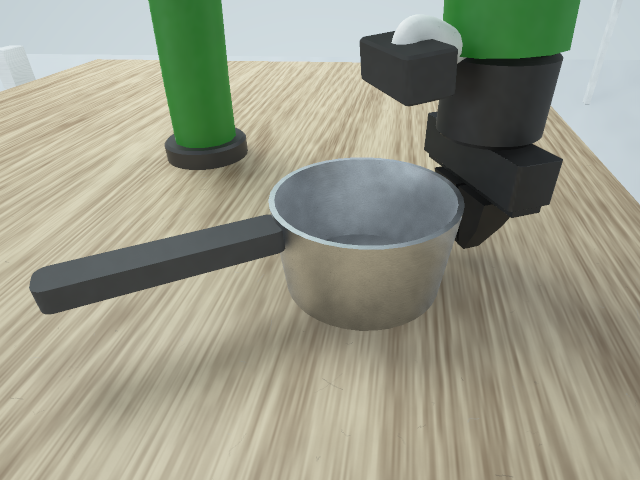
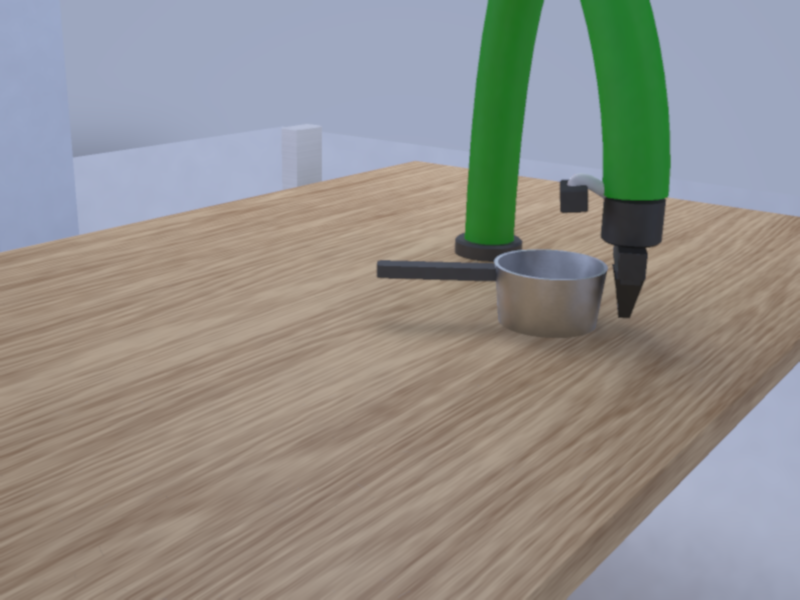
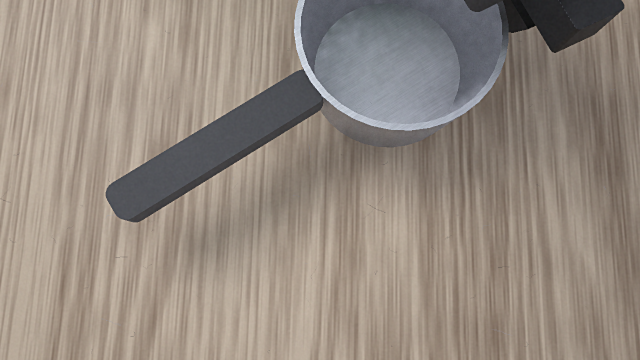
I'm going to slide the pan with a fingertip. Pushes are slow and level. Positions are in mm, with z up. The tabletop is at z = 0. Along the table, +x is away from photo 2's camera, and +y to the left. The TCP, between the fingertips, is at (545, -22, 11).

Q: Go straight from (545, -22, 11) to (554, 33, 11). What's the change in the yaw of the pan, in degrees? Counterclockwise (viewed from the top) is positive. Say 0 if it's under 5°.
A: 0
